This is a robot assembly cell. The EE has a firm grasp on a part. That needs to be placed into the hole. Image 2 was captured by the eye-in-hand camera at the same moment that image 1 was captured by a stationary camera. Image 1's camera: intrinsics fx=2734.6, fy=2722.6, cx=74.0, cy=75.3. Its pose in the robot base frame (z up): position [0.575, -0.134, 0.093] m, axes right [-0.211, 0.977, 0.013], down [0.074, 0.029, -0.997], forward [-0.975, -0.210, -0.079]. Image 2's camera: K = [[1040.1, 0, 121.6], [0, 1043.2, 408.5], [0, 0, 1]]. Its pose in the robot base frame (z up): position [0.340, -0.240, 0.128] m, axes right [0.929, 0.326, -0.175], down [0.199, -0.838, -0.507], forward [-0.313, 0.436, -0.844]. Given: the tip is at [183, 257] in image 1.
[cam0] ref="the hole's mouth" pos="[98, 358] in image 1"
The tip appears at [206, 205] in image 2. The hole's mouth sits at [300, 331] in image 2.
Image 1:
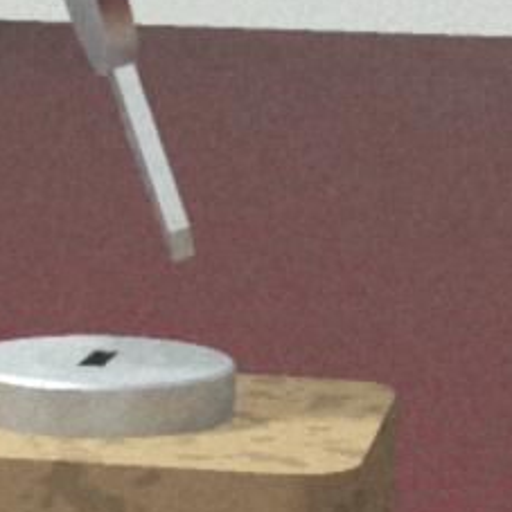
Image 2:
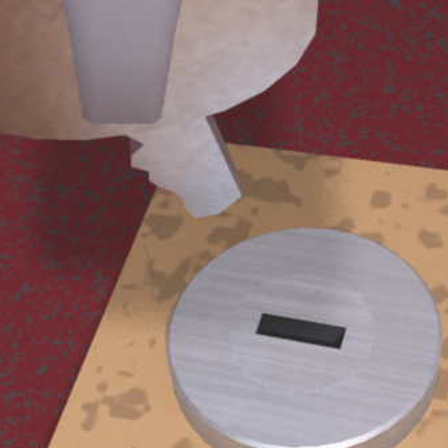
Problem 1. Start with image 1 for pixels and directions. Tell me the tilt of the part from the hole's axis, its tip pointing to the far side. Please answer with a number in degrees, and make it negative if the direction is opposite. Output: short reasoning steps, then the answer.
If it were straight, the part would be seen about 82° from end-on
It's seen about 86° from end-on
Its top leans 86 - 82 = 4° to the far side, so its tip points to the near side
Final answer: -4

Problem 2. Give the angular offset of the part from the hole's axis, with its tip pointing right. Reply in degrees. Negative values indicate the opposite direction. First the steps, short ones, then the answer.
Tip at [183, 257]
20 mm back along its center line: [117, 65]
If it were straight, that would be at [187, 54]
The difference has a component of 68.9 px left
At about 10.25 px/mm, that's 68.9 / 10.25 = 6.7 mm
Its top leans asin(6.7 / 20) = 20° that way, so its tip points right
Final answer: 20

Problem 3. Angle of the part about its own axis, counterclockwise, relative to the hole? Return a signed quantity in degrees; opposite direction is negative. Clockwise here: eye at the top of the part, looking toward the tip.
19

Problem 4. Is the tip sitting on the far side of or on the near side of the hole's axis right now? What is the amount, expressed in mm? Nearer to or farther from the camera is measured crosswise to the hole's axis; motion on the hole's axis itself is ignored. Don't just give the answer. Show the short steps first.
Image 1: tip at [183, 257], hole at [98, 358]
Image 2: tip at [206, 205], hole at [300, 331]
Let g be the gap along the axis, d the offset away from image 1's camera, and s the offset to the right in image 1
s ≈ 8.1 mm
In image 1 it looks 10.0 mm out along the axis: 0.98 g + 0.18 d = 10.0
In image 2 it looks -8.1 mm across the axis (right is positive): -0.99 d + 0.11 s = -8.1
Solving: g = 8.5 mm, d = 9.1 mm
Final answer: 9.1 mm to the far side
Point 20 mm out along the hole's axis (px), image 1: [101, 150]
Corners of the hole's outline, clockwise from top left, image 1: [76, 365], [94, 350], [120, 352], [102, 367]
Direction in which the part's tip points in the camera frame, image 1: [0.32, 0.95, -0.01]
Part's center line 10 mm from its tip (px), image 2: [181, 161]
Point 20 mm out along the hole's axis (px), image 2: [292, 186]
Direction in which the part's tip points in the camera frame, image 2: [0.29, 0.19, 0.94]
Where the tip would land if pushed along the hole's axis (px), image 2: [215, 262]
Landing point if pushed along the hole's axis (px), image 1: [182, 343]

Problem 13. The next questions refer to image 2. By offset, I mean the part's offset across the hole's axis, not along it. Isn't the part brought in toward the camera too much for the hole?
No

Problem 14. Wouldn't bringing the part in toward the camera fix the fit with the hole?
Yes

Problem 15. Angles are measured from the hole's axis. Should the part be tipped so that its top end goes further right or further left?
right

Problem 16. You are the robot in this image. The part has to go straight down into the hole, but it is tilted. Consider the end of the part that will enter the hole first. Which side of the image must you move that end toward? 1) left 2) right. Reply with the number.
1
